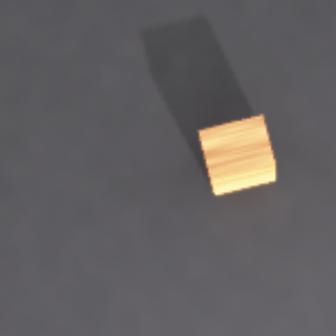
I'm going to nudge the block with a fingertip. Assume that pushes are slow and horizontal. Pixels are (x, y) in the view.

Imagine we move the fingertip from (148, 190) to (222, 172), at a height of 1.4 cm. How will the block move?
It slides, and turns counterclockwise by about 25° (seen from above).

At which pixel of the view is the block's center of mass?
(238, 156)

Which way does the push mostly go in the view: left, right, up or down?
right
